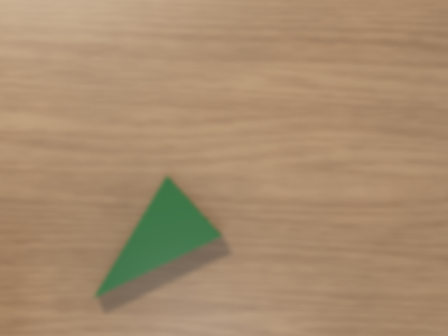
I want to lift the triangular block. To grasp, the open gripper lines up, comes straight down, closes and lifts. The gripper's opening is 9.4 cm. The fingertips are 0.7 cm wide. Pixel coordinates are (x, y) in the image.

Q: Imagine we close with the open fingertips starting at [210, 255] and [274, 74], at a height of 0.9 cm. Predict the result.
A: A finger catches its edge, and pushes it aside.
